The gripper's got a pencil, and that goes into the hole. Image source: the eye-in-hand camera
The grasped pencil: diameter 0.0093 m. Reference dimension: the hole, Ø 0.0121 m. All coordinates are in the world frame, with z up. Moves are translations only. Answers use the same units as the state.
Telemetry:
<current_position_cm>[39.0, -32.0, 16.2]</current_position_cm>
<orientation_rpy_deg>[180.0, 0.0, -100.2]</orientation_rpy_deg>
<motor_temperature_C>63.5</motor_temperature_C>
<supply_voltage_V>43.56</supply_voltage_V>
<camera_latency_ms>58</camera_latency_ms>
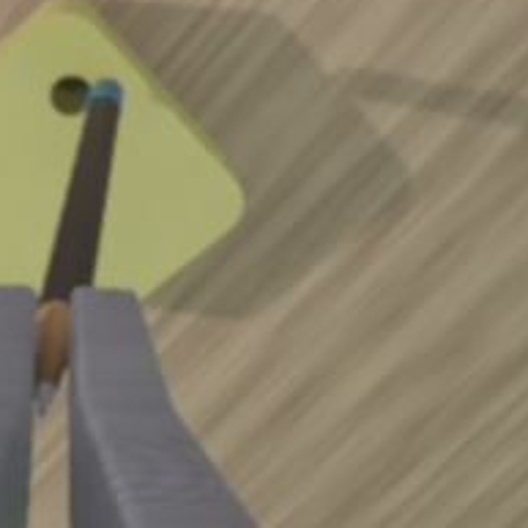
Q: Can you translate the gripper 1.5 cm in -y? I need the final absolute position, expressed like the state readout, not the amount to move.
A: [39.0, -33.5, 16.2]
